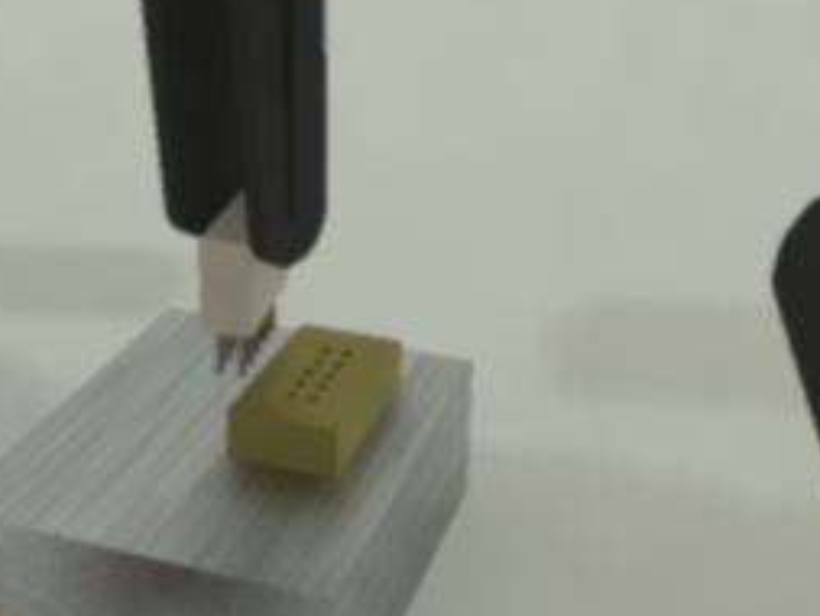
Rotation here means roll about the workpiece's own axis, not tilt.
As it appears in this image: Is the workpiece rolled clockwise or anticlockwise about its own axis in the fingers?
anticlockwise
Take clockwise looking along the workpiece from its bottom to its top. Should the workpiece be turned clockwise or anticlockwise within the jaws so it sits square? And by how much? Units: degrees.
22 degrees anticlockwise
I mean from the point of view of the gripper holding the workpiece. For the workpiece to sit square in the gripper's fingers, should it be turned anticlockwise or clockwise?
clockwise
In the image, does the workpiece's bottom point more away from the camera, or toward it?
away
